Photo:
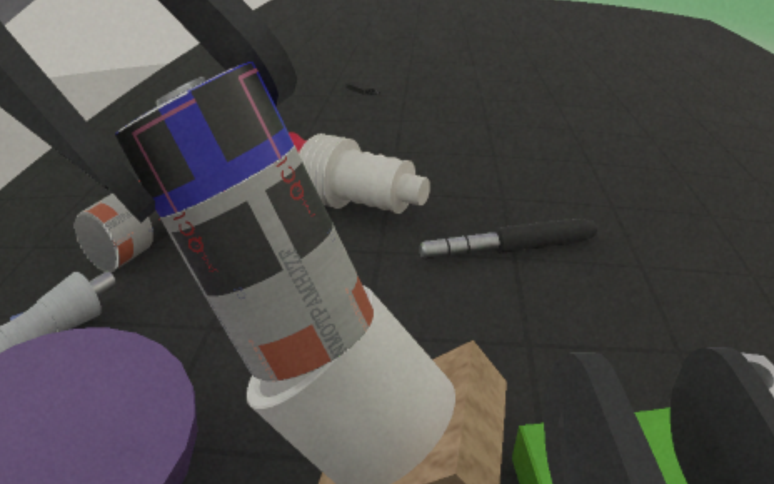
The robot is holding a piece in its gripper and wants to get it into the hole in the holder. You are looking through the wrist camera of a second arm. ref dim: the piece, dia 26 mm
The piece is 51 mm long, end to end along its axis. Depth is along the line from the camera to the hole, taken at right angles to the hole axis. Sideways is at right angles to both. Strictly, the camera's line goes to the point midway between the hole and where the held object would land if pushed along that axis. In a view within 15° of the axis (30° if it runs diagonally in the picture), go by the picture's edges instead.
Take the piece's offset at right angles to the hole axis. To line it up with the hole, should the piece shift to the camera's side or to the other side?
the other side

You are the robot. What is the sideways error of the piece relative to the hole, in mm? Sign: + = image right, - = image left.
+1.3 mm

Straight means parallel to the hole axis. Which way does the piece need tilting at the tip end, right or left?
Right
